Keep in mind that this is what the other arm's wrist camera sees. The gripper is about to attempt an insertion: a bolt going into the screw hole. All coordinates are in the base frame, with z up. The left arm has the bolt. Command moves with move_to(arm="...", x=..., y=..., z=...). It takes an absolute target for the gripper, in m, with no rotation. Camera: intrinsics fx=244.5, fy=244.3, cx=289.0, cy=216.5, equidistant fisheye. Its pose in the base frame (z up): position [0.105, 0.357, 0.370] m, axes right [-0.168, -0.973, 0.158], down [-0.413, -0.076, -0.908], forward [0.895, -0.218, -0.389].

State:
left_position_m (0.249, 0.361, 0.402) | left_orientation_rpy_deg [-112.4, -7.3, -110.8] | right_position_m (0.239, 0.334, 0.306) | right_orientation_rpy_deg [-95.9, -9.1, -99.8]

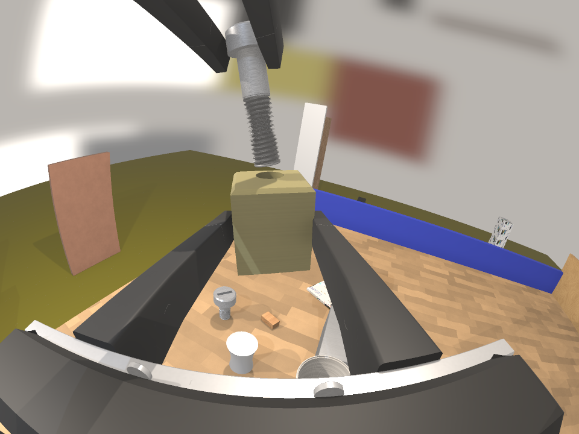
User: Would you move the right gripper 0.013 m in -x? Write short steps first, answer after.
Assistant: Now at (0.239, 0.334, 0.306)
Move by (-0.013, 0.000, 0.000)
x: 0.239 - 0.013 = 0.226
y: 0.334 + 0.000 = 0.334
z: 0.306 + 0.000 = 0.306
Final answer: move_to(arm="right", x=0.226, y=0.334, z=0.306)
